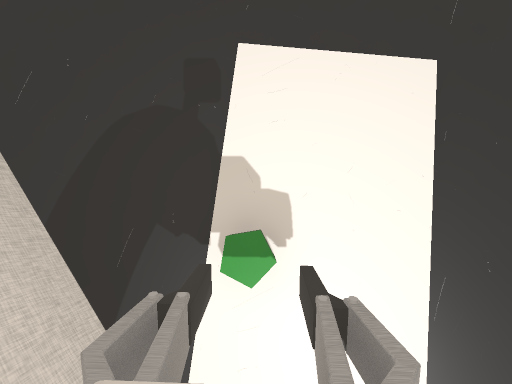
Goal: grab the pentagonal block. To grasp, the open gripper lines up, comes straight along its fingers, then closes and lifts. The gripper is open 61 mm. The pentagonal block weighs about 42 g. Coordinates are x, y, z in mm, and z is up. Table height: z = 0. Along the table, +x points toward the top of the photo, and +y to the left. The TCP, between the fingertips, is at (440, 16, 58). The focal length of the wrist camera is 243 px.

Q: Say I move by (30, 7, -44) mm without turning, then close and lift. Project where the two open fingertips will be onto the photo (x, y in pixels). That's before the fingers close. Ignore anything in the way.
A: (215, 234) and (284, 234)

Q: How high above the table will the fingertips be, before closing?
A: 14 mm

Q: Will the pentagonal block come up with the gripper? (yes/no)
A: yes
